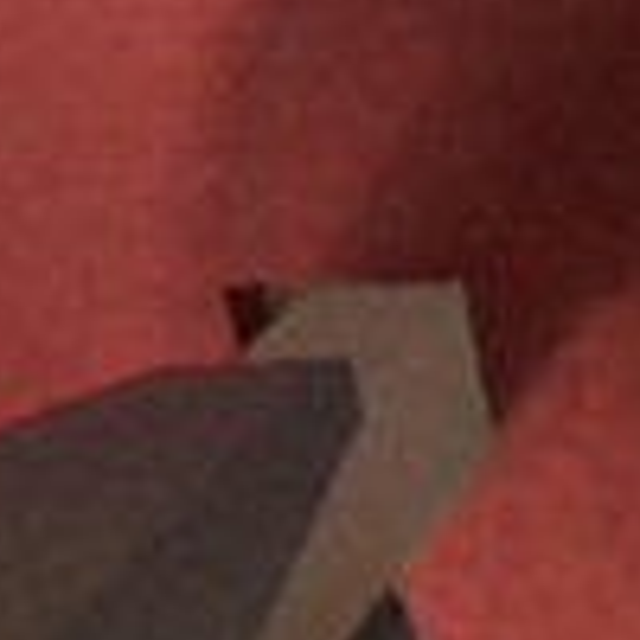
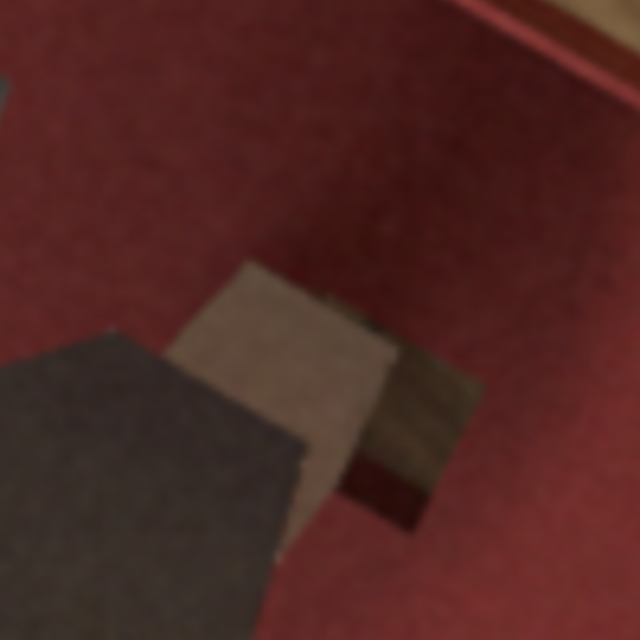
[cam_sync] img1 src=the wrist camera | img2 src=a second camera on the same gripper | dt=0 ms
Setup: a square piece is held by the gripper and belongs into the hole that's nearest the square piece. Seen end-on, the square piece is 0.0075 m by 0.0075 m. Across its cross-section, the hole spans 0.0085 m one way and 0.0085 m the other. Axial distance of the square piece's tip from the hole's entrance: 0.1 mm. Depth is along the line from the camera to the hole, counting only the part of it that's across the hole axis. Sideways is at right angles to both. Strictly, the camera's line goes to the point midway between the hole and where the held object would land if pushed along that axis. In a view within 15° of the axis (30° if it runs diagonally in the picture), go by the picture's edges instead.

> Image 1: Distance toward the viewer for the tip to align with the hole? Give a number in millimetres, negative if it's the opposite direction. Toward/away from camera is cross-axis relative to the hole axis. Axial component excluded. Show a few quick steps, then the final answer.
Image 1: tip at [398, 368], hole at [326, 370]
Image 2: tip at [293, 374], hole at [364, 413]
Let g be the gap along the axis, d the offset away from image 1's camera, and s the offset downward in image 1
s ≈ 2.3 mm
In image 1 it looks -2.2 mm out along the axis: 0.57 g + 0.82 d - 0.01 s = -2.2
In image 2 it looks 0.7 mm out along the axis: 0.55 g - 0.65 d - 0.53 s = 0.7
Solving: g = 0.2 mm, d = -2.8 mm
Final answer: -2.8
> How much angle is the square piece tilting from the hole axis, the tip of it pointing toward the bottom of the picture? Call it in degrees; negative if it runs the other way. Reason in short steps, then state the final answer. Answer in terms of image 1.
Tip at [398, 368]
10 mm back along its center line: [307, 474]
If it were straight, that would be at [307, 474]
The difference has a component of 0.0 px toward the top of the picture
At about 24.75 px/mm, that's 0.0 / 24.75 = 0.0 mm
Its back end leans asin(0.0 / 10) = 0° that way
Final answer: 0
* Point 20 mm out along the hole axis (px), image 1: [127, 597]
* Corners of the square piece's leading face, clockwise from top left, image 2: [249, 262], [399, 349], [336, 484], [190, 399]
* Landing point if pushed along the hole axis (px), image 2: [294, 373]
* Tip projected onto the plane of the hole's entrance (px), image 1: [399, 367]
